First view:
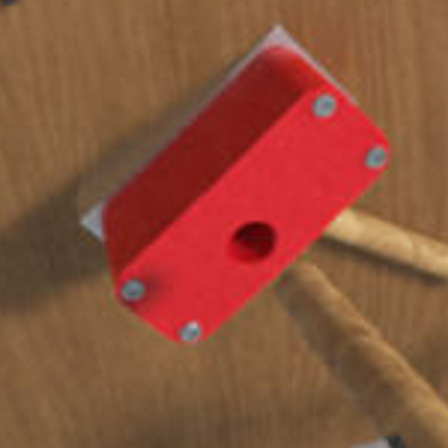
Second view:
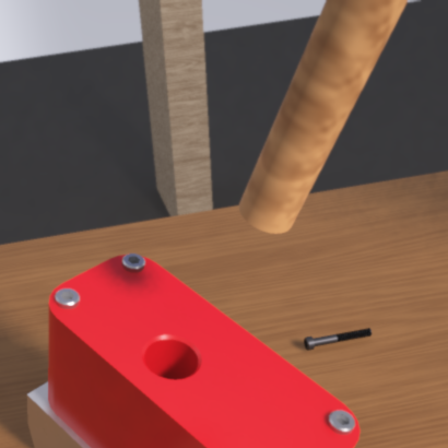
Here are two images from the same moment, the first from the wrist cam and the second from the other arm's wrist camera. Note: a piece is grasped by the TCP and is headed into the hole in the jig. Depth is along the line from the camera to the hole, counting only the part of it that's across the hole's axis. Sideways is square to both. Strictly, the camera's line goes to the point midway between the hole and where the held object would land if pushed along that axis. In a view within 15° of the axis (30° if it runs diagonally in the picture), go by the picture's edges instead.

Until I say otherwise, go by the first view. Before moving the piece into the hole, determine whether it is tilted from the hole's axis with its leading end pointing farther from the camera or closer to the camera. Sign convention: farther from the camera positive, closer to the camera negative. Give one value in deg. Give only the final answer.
5

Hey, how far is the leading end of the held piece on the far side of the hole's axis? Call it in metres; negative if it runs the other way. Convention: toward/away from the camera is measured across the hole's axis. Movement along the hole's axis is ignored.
-0.012

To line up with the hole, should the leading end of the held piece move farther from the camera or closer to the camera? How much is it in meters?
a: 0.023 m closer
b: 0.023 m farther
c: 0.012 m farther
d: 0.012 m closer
c

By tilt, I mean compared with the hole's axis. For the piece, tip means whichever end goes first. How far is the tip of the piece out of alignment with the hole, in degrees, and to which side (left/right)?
5 degrees, left

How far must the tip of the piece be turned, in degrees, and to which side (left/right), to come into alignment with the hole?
5 degrees, right
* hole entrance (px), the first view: (252, 244)
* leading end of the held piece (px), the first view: (297, 286)
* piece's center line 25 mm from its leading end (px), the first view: (346, 343)
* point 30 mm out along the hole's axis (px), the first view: (288, 310)
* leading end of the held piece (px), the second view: (265, 214)
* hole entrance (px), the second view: (171, 356)
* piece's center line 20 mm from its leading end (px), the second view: (311, 118)
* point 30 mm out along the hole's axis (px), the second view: (193, 251)
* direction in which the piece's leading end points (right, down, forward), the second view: [-0.25, 0.59, 0.77]
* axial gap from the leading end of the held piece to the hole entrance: 0.039 m
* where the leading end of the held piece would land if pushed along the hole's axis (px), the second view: (224, 355)
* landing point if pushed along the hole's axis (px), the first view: (248, 202)

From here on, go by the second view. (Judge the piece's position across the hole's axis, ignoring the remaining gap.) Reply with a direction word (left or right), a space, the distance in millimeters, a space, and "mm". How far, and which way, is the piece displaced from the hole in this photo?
right 12 mm

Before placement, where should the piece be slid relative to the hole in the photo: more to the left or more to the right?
It should be slid more to the left.

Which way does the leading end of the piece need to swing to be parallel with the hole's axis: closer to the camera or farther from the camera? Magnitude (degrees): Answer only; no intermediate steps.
0°
